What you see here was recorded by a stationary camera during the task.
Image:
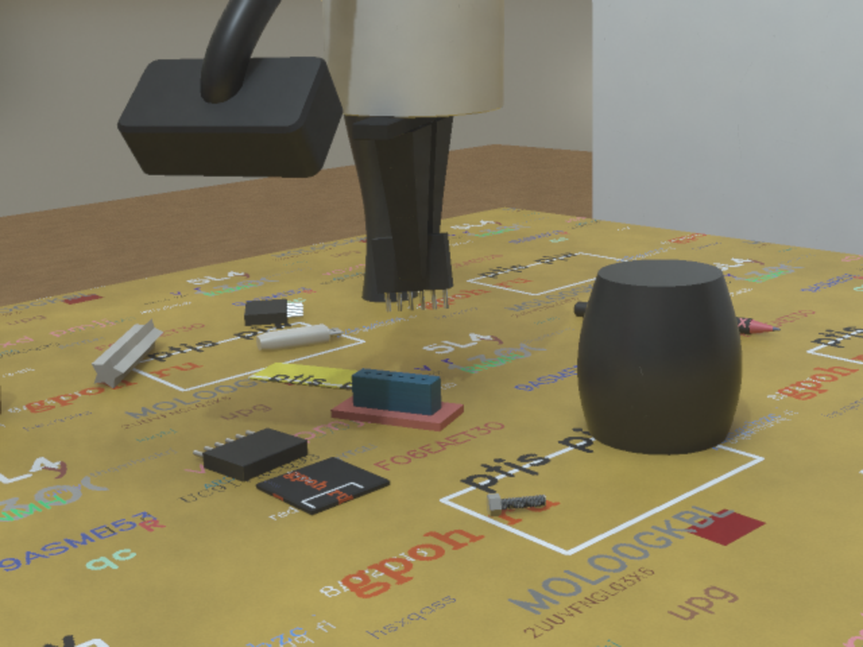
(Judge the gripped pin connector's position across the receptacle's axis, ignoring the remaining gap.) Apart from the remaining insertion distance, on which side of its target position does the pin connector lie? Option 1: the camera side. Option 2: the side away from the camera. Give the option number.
2

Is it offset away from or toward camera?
Away

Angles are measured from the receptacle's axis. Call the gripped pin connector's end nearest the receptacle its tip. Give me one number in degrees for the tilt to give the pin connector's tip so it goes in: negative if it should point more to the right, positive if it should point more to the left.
+4°

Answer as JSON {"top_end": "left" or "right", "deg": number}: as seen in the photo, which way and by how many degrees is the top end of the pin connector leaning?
{"top_end": "left", "deg": 4}

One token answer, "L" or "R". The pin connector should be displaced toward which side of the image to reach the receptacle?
L

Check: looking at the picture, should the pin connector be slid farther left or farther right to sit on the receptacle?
Farther left

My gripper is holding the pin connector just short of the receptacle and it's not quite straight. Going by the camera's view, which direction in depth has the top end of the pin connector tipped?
Away from the camera
